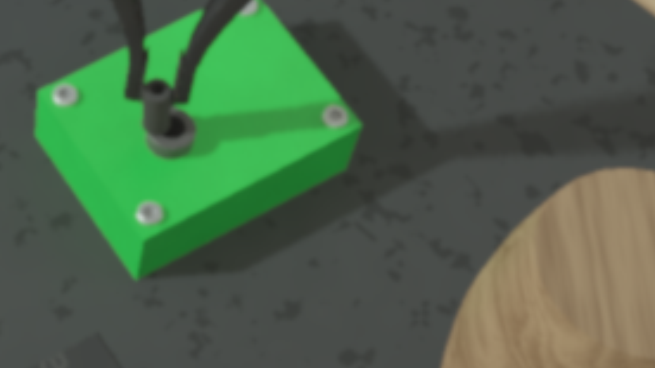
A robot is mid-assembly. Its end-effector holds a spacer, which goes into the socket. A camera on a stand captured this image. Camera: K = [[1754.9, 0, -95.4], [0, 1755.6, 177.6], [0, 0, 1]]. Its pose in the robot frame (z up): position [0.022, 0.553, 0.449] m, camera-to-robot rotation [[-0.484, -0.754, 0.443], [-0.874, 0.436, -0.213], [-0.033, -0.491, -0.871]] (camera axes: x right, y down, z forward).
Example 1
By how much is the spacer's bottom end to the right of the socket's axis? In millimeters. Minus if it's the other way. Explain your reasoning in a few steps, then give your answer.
Bottom at (155, 124), socket at (171, 127)
Gap along the axis ≈ 0.6 mm
Pushed straight in, it lands at (155, 125)
Its miss has a component of 16.7 px to the left
Scale that way ≈ 3.65 px/mm
Offset = 16.7 / 3.65 = 4.6 mm
So: -4.6
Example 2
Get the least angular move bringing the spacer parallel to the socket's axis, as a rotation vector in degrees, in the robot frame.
[3, -2, 0]
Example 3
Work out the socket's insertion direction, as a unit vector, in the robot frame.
[0.00, 0.00, -1.00]
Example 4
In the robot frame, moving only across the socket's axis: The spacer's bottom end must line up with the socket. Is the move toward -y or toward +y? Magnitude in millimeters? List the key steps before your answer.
Move to the right ≈ 4.6 mm, along [-0.67, -0.74, 0.00]
Move away from the viewer ≈ 0.4 mm, along [0.74, -0.67, 0.00]
y: 4.6 × -0.74 + 0.4 × -0.67 = -3.7 mm
So: 3.7 mm -y
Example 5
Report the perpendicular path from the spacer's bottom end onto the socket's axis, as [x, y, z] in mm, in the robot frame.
[-2.8, -3.7, 0.0]
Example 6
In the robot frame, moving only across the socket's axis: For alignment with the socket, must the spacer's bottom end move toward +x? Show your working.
Move to the right ≈ 4.6 mm, along [-0.67, -0.74, 0.00]
Move away from the viewer ≈ 0.4 mm, along [0.74, -0.67, 0.00]
x: 4.6 × -0.67 + 0.4 × 0.74 = -2.8 mm
So: no
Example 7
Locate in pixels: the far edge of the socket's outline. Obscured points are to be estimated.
(174, 115)
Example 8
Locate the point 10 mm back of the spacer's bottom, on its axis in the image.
(156, 104)
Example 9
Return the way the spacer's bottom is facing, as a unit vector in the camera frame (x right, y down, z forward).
[0.10, 0.50, 0.86]
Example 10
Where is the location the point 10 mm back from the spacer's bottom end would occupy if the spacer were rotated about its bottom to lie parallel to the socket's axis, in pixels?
(158, 105)
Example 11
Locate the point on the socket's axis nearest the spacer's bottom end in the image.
(172, 125)
